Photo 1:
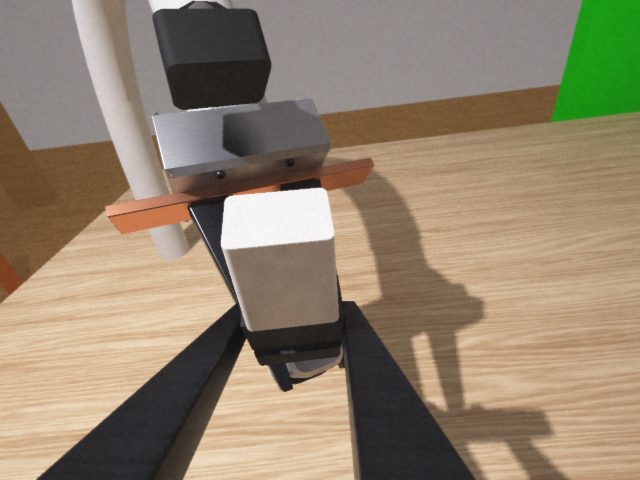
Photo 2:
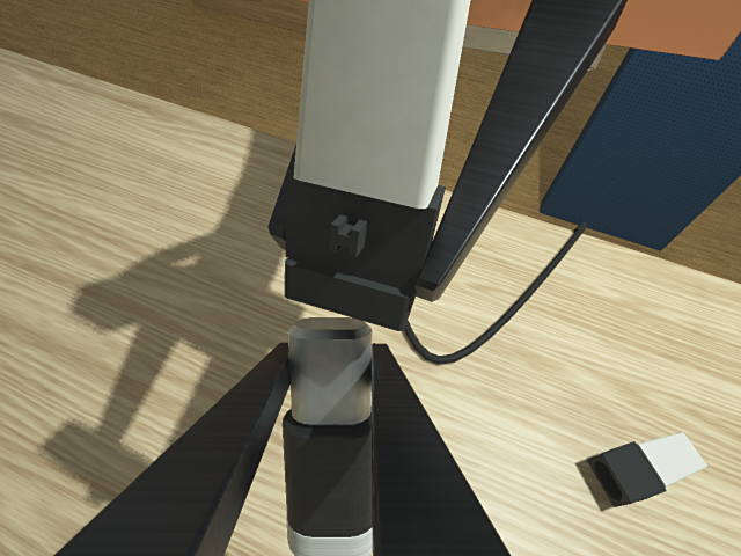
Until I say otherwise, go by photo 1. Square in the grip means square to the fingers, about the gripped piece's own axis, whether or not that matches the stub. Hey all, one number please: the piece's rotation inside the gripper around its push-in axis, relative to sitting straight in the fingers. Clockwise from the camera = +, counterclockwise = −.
-7°
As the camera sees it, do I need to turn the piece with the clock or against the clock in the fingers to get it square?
with
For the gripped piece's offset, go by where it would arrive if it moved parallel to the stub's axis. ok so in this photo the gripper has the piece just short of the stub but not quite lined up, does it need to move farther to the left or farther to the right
farther to the right
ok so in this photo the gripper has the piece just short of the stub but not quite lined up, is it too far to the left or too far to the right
too far to the left
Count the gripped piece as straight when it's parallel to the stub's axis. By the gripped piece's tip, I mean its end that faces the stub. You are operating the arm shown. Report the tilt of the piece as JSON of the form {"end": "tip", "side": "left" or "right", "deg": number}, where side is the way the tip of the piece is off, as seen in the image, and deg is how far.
{"end": "tip", "side": "right", "deg": 13}
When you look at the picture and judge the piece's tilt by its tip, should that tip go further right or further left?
The tip should go further left.
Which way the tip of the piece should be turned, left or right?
It should be turned to the left.
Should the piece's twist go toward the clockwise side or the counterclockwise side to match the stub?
counterclockwise
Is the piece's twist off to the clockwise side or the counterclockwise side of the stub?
clockwise
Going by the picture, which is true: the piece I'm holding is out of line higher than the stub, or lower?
higher
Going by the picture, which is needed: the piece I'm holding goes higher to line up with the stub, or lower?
lower
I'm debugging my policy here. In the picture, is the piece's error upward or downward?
Upward
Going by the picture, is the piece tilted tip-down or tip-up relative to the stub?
tip-down
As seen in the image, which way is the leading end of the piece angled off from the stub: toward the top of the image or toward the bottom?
bottom
